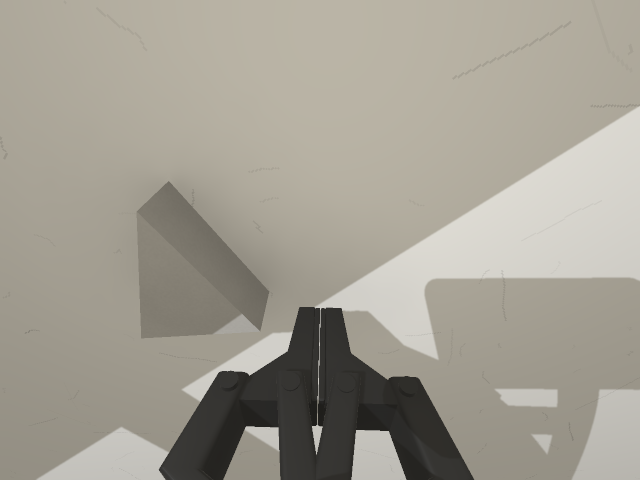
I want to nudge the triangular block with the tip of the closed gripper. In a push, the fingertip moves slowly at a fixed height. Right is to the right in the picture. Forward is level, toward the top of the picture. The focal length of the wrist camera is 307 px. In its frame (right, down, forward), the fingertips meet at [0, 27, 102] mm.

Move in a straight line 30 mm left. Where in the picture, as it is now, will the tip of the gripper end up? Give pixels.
[231, 320]

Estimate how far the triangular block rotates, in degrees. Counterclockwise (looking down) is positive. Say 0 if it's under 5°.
-31

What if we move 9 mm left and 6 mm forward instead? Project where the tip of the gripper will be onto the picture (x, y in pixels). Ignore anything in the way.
[292, 309]

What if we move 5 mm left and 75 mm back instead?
[309, 428]
